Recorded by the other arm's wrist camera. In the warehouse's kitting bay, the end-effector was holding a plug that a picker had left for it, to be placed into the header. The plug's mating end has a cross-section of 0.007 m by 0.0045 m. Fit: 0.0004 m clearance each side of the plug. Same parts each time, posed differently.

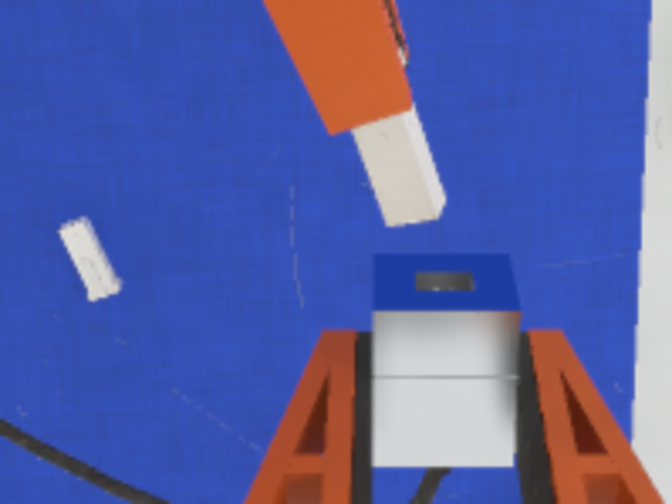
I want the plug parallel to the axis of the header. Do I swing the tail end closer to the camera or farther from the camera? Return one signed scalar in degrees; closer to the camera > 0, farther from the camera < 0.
-3

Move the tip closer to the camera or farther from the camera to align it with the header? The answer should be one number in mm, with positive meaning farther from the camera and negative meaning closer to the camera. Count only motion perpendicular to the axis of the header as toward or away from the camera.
0.9
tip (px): (417,215)
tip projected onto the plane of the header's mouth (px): (416,283)

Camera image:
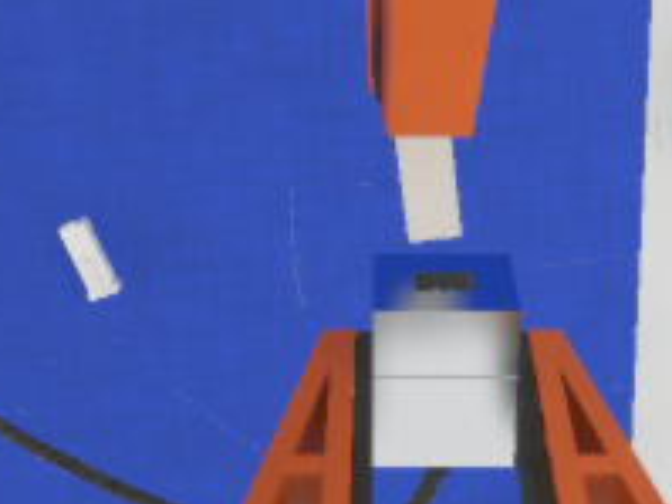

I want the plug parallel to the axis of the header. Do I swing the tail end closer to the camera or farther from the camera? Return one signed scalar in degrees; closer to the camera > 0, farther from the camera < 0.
-7

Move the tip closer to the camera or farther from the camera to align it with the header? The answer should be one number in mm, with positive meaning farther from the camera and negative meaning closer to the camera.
-4.8
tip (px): (434,231)
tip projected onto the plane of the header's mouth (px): (433,264)

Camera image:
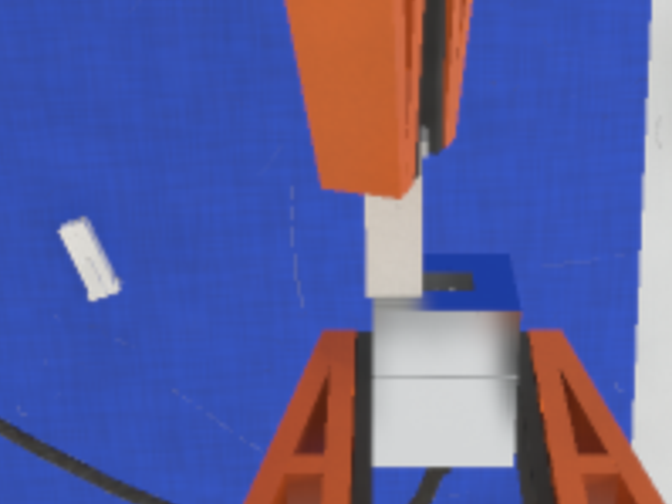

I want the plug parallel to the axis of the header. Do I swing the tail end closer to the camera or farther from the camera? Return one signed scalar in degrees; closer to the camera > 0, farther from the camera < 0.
-1

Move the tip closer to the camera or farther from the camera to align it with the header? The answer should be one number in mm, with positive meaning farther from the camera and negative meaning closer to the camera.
3.3
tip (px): (394,290)
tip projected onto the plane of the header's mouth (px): (394,291)

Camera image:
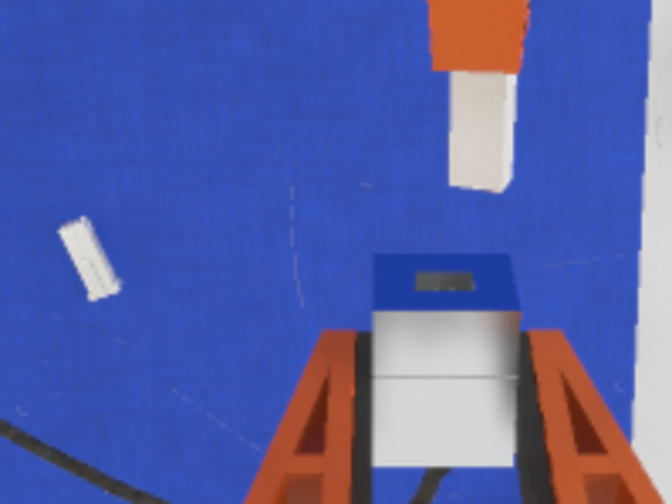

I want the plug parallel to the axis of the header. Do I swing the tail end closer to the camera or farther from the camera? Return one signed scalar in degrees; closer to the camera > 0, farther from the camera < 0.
0

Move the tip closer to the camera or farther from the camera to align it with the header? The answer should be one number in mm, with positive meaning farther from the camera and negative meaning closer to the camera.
-0.5
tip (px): (480,183)
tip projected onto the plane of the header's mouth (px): (476,280)
